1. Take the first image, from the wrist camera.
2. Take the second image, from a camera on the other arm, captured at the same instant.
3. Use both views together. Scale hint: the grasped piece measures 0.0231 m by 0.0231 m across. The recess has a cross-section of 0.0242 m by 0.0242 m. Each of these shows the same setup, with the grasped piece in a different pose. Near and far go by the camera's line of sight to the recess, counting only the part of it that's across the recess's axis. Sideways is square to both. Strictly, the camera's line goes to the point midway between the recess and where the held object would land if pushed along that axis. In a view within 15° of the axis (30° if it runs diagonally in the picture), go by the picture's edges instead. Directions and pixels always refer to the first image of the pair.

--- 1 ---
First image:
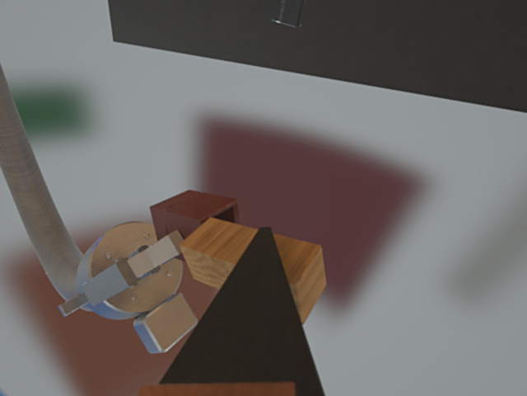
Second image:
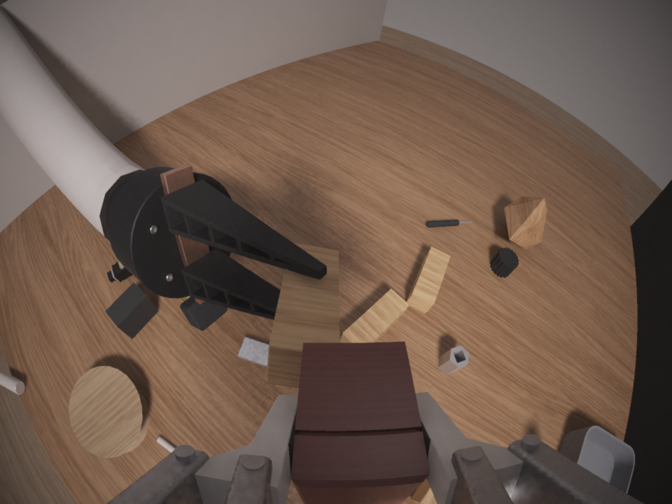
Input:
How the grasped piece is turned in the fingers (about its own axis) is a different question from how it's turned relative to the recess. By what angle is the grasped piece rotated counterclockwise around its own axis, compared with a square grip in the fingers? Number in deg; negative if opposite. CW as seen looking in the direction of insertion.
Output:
12
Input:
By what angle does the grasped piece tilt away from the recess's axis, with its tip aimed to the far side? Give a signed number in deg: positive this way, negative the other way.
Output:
0
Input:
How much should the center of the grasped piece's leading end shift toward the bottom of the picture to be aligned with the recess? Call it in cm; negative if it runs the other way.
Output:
-1.05
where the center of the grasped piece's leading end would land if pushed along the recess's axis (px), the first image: [201, 247]

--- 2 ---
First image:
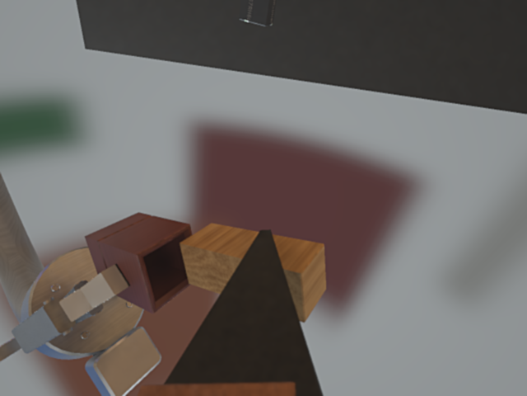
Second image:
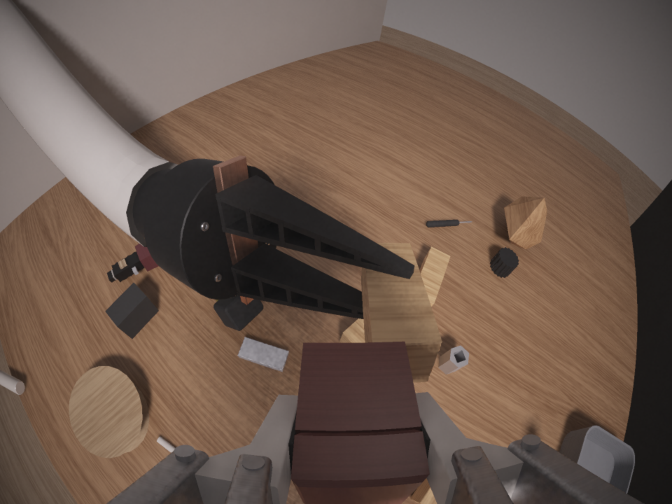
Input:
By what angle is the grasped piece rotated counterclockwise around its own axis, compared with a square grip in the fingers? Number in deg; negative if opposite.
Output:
0
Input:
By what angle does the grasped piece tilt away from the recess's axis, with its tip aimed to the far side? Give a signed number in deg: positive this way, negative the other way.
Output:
-1
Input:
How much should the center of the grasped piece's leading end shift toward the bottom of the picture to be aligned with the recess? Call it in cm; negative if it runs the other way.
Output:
1.09
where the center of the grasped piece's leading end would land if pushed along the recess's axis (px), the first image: [199, 252]
